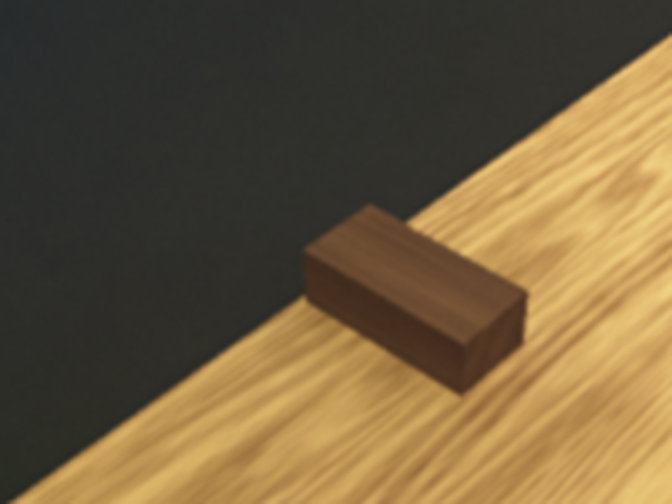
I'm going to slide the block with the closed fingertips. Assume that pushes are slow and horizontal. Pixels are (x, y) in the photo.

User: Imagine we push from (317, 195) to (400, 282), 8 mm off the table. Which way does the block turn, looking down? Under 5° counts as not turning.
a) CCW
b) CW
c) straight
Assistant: c
